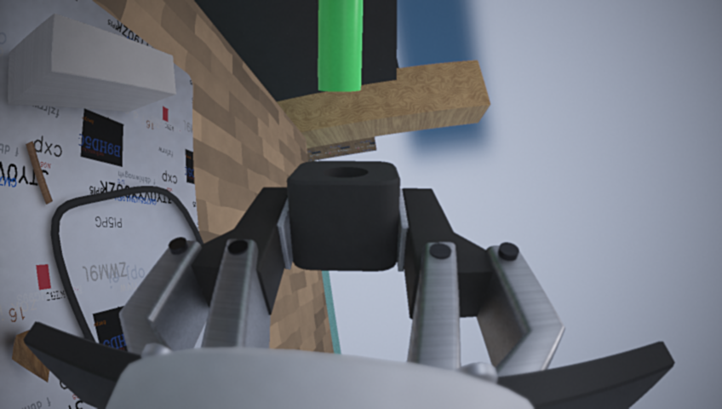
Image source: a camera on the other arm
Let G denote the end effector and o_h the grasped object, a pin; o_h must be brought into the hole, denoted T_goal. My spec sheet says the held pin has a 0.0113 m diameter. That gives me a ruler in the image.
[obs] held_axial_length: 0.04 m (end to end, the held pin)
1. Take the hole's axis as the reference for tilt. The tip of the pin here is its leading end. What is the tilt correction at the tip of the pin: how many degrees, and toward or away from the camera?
7° toward the camera
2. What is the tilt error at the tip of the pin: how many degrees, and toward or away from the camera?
7° away from the camera
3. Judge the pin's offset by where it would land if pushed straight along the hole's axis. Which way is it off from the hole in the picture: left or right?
Left
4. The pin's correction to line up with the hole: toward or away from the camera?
Toward
